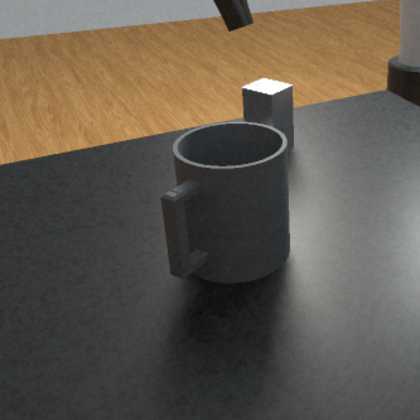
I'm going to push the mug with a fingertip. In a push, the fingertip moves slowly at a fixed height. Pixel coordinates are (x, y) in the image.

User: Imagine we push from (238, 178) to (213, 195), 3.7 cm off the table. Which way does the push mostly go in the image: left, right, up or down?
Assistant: left

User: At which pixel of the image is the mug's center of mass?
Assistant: (230, 210)

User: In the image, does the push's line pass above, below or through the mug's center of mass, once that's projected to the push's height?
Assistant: Above it

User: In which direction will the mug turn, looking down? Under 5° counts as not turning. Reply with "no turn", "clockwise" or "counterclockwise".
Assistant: counterclockwise
